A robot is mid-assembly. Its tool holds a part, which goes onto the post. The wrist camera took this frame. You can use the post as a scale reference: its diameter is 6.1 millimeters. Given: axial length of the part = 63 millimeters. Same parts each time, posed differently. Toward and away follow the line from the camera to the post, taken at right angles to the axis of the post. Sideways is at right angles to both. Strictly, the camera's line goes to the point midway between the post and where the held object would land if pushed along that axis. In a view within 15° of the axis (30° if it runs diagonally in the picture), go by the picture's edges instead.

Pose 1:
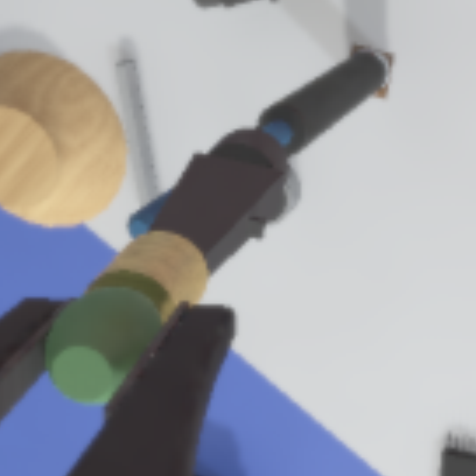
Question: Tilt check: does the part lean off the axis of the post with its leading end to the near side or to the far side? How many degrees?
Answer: 7° to the far side
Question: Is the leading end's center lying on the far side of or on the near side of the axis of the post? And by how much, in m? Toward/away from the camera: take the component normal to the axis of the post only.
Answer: 0.0266 m to the near side

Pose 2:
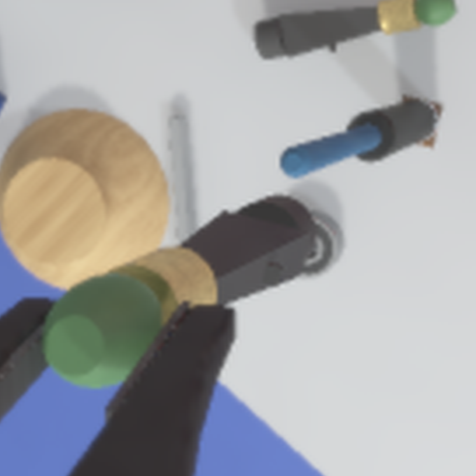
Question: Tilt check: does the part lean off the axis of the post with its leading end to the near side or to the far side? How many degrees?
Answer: 0°
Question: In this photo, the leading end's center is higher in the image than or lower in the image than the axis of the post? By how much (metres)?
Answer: 0.0103 m lower
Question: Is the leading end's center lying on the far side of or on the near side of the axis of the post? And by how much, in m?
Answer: 0.0011 m to the near side
